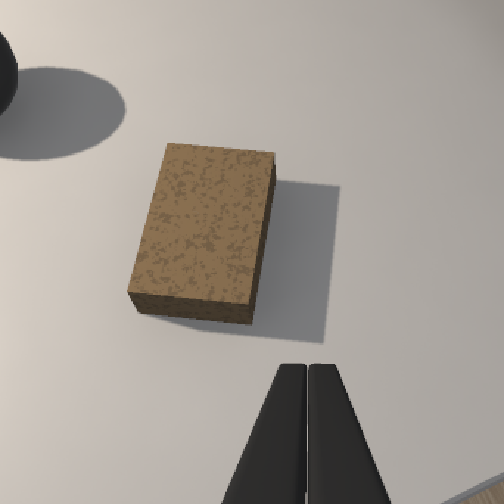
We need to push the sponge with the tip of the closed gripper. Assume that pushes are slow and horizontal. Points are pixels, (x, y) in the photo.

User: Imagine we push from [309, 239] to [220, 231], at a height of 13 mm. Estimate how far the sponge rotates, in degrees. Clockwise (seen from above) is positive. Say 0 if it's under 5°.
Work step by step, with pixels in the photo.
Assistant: In the photo, it goes mostly left.
The center of mass is at [208, 230].
The push's line passes through the center of mass.
Pushing left, through the center of mass, slides it with almost no turn.
Answer: 0
